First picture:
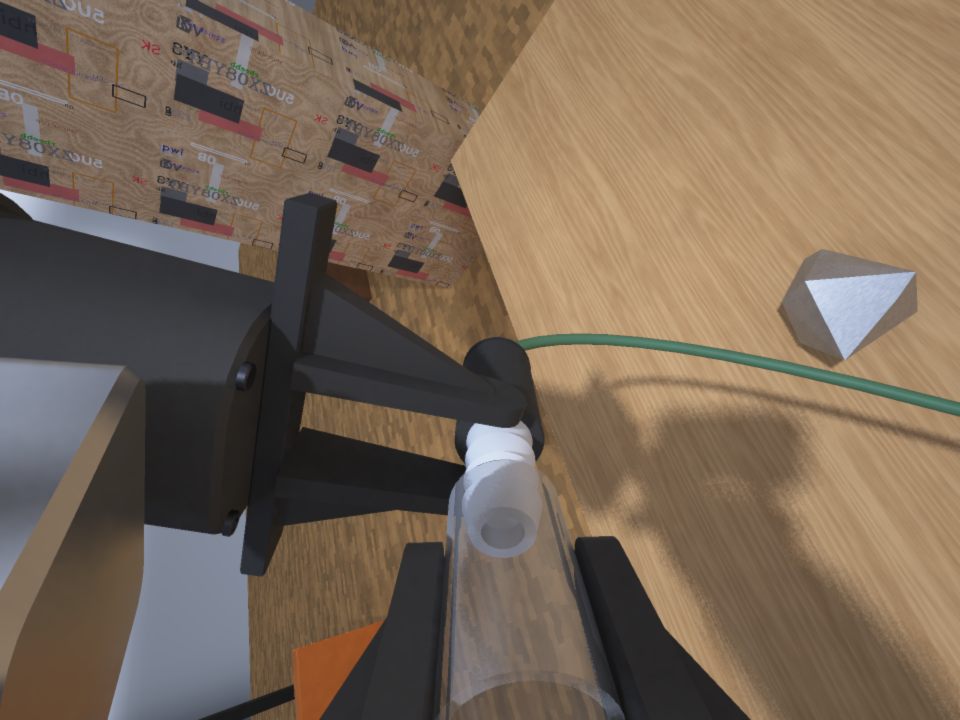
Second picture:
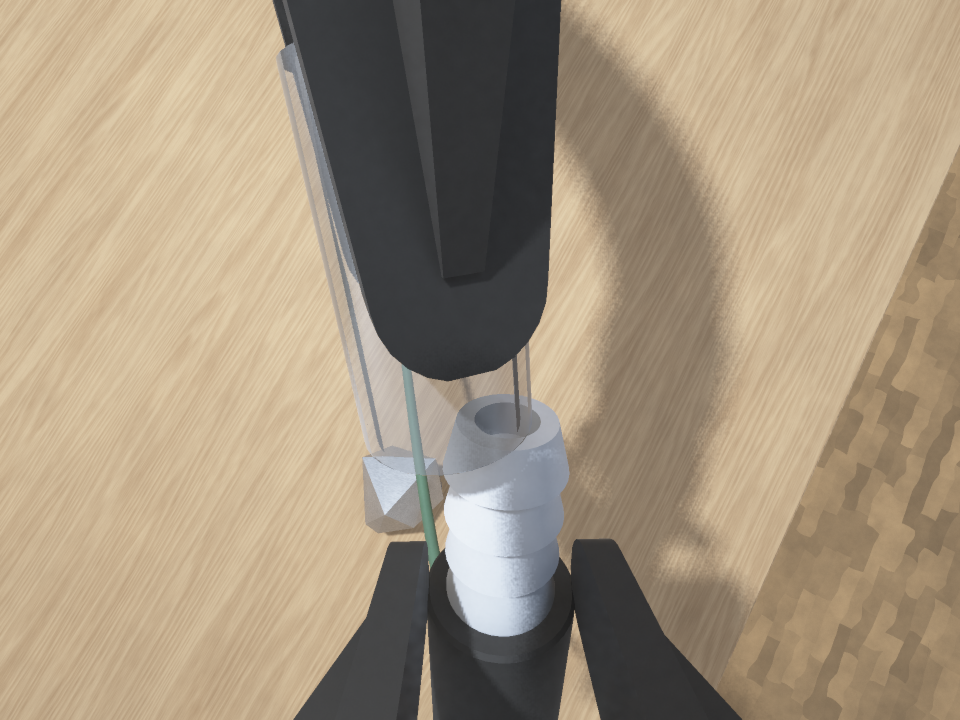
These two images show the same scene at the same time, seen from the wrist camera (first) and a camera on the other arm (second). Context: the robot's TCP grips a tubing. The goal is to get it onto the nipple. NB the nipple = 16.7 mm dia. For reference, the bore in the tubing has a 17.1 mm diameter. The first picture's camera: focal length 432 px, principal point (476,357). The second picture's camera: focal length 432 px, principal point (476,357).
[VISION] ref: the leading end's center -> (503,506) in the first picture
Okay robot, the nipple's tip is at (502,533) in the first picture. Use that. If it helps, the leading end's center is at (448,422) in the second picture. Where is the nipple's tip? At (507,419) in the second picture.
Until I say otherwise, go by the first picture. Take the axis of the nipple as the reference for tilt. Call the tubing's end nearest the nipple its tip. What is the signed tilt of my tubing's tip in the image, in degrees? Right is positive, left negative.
-2°
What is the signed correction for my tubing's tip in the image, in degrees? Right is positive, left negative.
2°
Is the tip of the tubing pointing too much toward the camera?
No
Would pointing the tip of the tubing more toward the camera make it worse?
No
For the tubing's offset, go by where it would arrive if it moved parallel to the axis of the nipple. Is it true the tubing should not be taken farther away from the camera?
No
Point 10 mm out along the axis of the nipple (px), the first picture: (504,578)
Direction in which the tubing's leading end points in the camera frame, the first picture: [-0.01, -0.32, 0.95]
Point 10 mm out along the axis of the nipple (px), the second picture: (510,346)
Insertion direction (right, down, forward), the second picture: [-0.01, 0.91, 0.41]
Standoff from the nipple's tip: 1.0 mm
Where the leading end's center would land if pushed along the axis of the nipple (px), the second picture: (449,429)
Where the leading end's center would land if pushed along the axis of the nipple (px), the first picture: (503,502)
